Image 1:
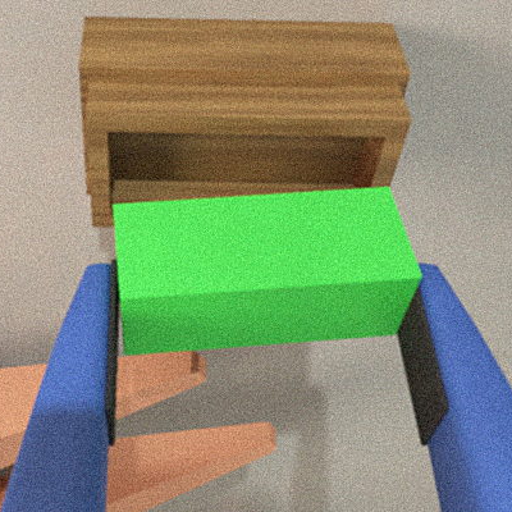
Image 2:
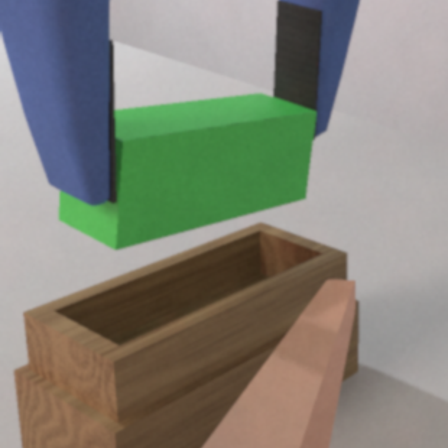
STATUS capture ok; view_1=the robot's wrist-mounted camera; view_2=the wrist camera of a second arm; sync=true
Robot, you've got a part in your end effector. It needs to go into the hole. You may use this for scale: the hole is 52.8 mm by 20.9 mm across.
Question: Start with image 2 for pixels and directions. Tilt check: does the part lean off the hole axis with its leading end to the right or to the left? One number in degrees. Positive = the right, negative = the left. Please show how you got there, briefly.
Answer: Leading end at [193, 209]
20 mm back along its center line: [201, 116]
If it were straight, that would be at [189, 115]
The difference has a component of 12.5 px to the right
At about 5.22 px/mm, that's 12.5 / 5.22 = 2.4 mm
Its rear end leans asin(2.4 / 20) = 7° that way, so its leading end points to the left
So: -7
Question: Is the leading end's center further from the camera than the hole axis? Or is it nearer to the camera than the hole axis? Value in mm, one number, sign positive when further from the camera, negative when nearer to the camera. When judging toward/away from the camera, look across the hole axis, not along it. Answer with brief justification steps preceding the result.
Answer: Image 2: leading end at [193, 209], hole at [199, 279]
Image 1: leading end at [247, 227], hole at [241, 177]
Let g be the gap along the axis, d the offset away from image 2's camera, and s the offset to the right in image 2
s ≈ -0.7 mm
In image 2 it looks 14.5 mm out along the axis: 0.9 g + 0.43 d = 14.5
In image 1 it looks 9.3 mm out along the axis: 0.65 g - 0.5 d + 0.57 s = 9.3
Solving: g = 15.7 mm, d = 1.0 mm
So: 1.0
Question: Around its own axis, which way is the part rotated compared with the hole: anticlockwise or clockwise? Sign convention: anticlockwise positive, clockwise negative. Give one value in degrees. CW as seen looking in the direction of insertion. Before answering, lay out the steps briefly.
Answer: Across its leading end, its midline runs from [86, 235] to [278, 188]
Matched to the hole, that would run from [84, 234] to [280, 189]
So it's rolled about 1° anticlockwise
So: 1
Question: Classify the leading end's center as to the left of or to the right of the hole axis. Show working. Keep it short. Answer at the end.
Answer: Leading end at [193, 209], hole at [199, 279]
Gap along the axis ≈ 15.6 mm
Pushed straight in, it lands at [196, 278]
Its miss has a component of 3.6 px to the left
Scale that way ≈ 4.97 px/mm
Offset = 3.6 / 4.97 = 0.7 mm
So: Left
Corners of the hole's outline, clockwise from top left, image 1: [107, 131], [386, 136], [361, 217], [109, 213]
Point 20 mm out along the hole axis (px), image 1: [249, 248]
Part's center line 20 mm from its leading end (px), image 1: [266, 315]
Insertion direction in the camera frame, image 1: [0.00, -0.76, 0.65]
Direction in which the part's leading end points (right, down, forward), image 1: [-0.09, -0.81, 0.58]
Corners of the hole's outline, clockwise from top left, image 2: [53, 310], [259, 230], [323, 253], [119, 345]
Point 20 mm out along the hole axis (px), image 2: [196, 190]
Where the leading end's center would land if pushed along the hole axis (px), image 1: [241, 172]
